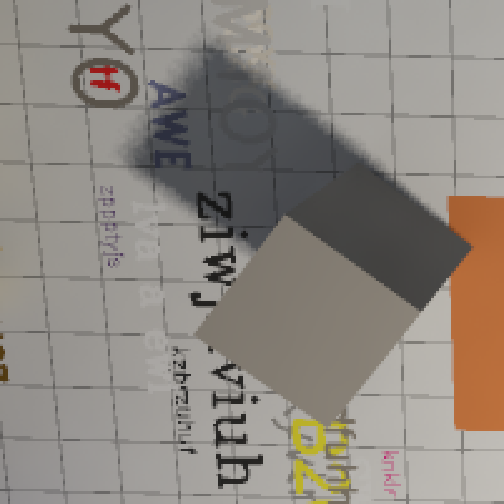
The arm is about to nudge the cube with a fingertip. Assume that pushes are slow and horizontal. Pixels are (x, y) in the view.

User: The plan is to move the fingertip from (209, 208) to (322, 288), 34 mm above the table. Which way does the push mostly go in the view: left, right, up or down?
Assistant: right

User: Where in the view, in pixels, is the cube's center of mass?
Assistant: (344, 287)

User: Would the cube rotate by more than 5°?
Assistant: No
